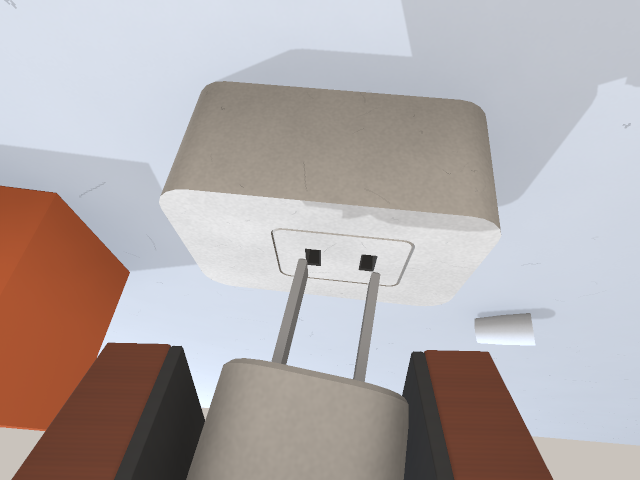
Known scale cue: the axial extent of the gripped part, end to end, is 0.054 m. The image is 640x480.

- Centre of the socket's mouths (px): (340, 260)
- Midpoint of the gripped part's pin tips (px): (338, 272)
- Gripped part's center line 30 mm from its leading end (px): (299, 462)
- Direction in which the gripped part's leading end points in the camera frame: [0.20, -0.85, 0.48]
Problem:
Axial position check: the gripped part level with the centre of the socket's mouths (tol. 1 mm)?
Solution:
No
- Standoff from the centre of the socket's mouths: 11 mm
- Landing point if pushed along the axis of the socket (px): (344, 219)
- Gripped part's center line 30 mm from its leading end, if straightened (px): (318, 466)
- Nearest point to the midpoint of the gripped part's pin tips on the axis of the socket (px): (335, 306)
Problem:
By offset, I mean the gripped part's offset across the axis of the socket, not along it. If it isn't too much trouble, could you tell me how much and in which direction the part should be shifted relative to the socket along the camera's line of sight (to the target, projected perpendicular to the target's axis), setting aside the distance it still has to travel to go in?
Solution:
18 mm away from the camera
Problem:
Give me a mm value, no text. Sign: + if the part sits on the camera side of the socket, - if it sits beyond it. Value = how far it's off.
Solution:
18
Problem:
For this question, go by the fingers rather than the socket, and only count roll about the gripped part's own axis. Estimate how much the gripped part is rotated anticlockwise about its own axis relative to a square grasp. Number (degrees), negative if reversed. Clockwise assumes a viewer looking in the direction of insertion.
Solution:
0
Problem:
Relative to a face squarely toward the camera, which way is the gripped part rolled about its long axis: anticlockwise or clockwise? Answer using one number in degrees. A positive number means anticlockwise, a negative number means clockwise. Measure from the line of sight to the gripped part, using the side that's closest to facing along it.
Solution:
3
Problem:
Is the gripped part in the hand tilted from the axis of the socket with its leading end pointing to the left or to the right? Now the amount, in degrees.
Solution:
Right, 5 degrees
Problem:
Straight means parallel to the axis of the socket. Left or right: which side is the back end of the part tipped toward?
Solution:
Left
